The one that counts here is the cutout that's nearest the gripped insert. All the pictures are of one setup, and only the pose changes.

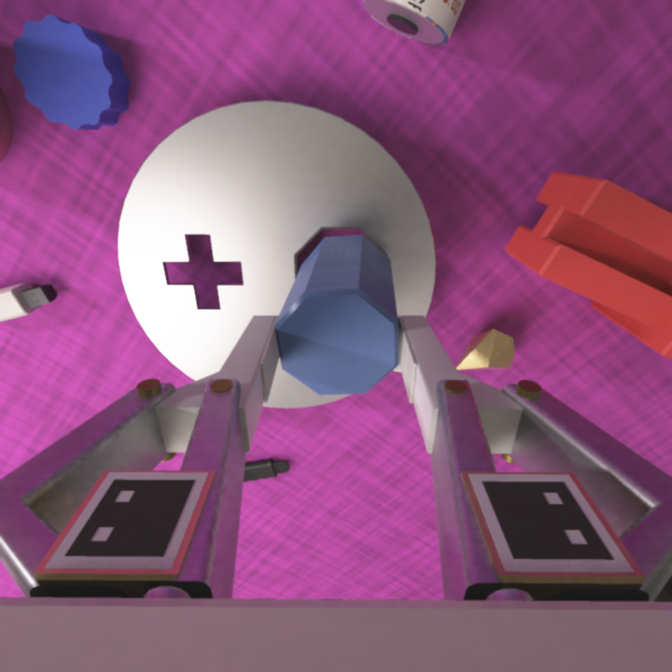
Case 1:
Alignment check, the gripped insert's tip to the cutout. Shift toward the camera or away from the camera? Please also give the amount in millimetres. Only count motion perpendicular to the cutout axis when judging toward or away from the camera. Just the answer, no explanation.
0 mm
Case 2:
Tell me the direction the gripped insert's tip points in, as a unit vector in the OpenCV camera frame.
[0.08, -0.49, 0.87]

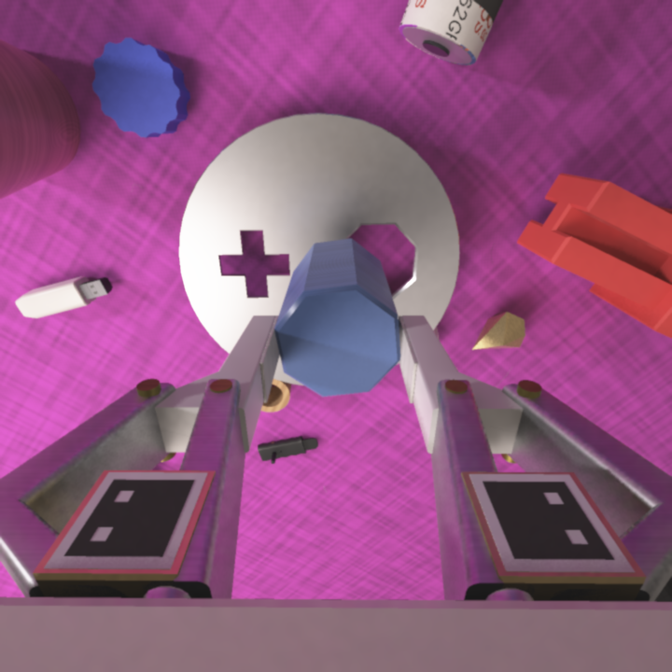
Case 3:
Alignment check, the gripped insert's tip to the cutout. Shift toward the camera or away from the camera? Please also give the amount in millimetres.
6 mm away
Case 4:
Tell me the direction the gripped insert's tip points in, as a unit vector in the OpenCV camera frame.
[0.01, -0.45, 0.89]

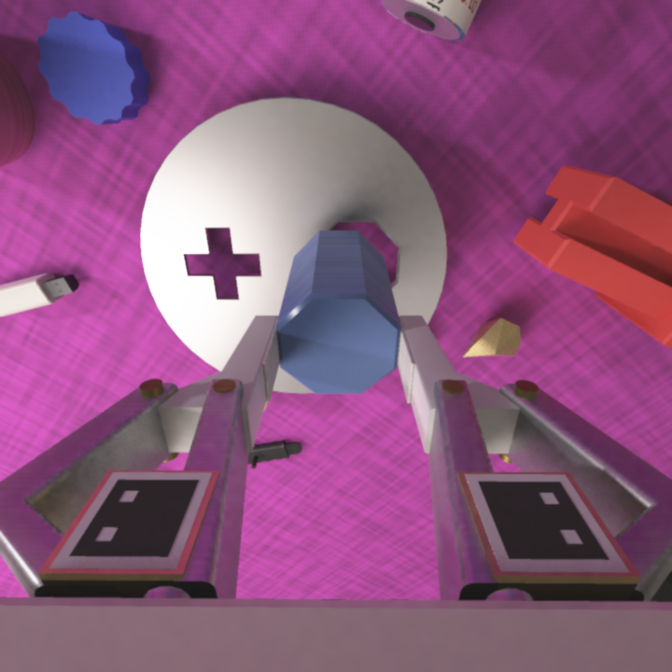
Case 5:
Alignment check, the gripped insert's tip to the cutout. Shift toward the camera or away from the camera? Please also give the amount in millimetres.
2 mm away
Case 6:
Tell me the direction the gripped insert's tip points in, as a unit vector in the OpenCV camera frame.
[0.01, -0.54, 0.84]

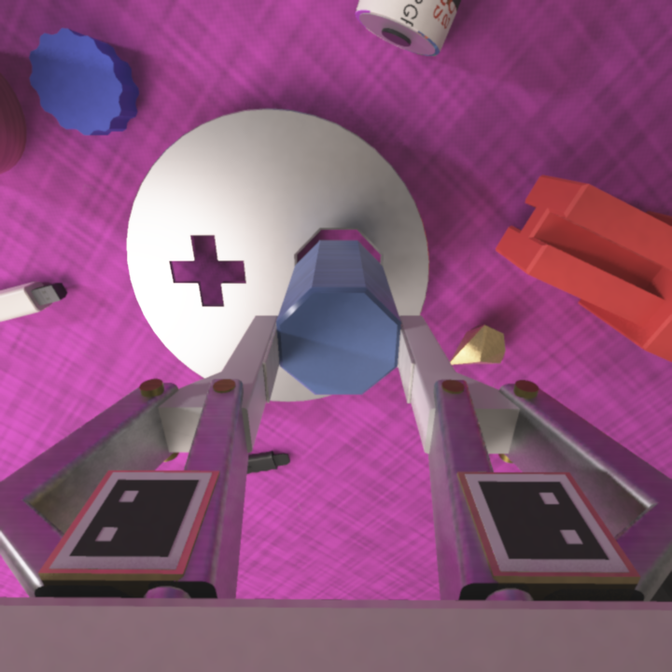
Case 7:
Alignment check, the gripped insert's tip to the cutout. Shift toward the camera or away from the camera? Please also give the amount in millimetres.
0 mm
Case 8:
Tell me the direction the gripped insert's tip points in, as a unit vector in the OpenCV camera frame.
[0.01, -0.45, 0.89]

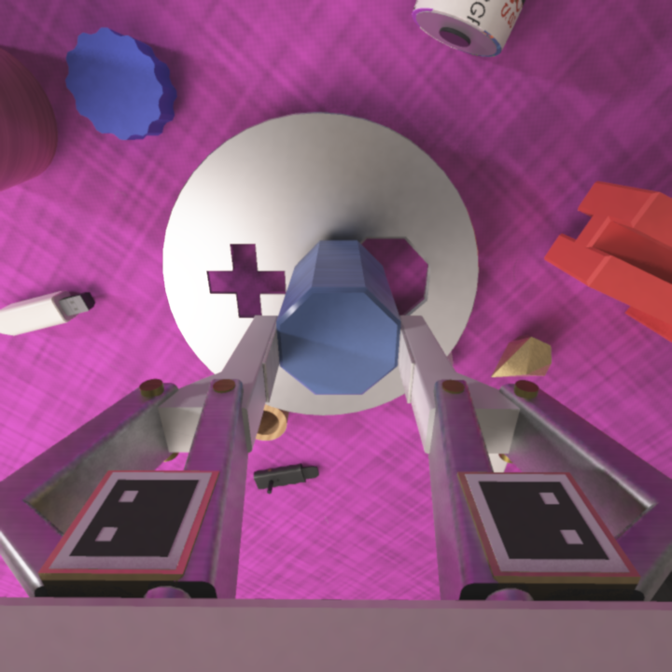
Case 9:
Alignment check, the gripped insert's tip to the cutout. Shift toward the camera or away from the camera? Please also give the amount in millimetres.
5 mm away
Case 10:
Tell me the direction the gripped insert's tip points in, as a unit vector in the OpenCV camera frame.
[0.01, -0.45, 0.89]

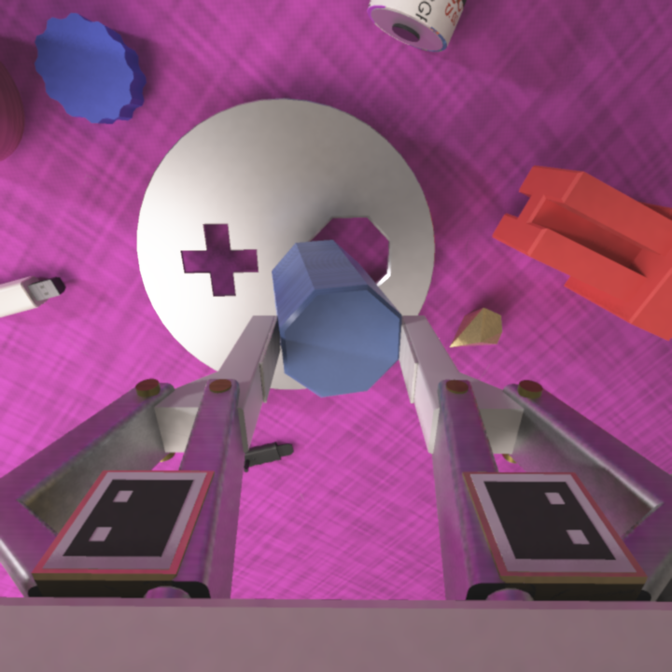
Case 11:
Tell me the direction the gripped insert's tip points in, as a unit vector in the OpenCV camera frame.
[-0.18, -0.44, 0.88]

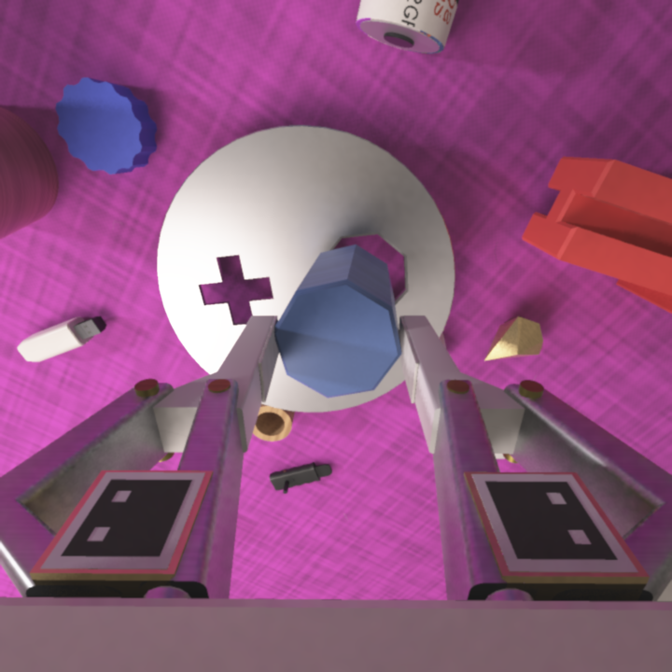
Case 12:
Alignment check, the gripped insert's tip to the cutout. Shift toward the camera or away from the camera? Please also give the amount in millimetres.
0 mm
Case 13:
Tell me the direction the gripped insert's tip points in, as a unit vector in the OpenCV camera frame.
[0.09, -0.39, 0.92]

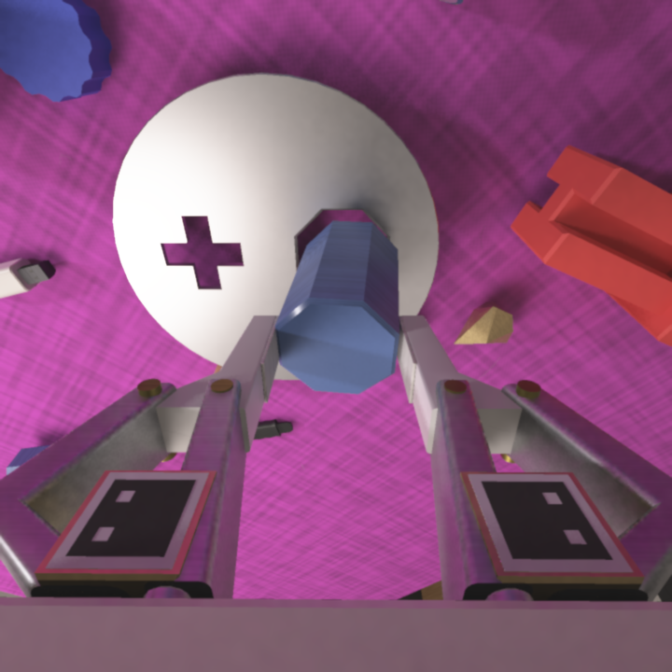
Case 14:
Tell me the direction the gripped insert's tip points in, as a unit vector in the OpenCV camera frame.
[0.12, -0.61, 0.78]
